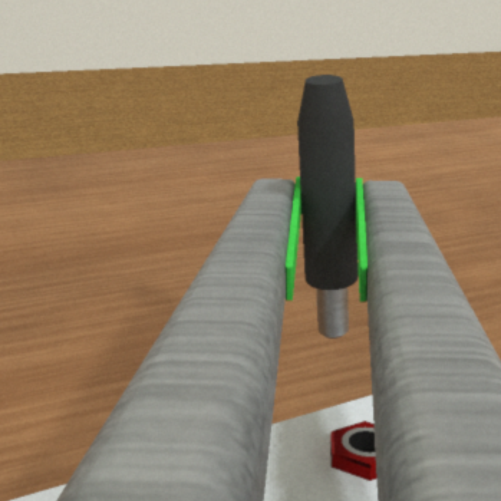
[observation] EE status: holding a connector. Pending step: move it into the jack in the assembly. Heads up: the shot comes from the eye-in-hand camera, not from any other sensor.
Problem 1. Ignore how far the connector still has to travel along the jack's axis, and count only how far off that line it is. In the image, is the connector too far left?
Yes
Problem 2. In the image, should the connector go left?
No
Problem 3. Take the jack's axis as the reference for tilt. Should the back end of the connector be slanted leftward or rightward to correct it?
It should be slanted rightward.
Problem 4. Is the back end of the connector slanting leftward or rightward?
It slants leftward.
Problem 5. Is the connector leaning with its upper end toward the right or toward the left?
Its upper end is leaning toward the left.
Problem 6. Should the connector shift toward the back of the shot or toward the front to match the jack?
Toward the front
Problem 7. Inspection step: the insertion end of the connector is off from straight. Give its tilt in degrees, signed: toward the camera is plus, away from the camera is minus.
-5°
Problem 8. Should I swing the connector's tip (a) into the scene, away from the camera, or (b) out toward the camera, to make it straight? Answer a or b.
b
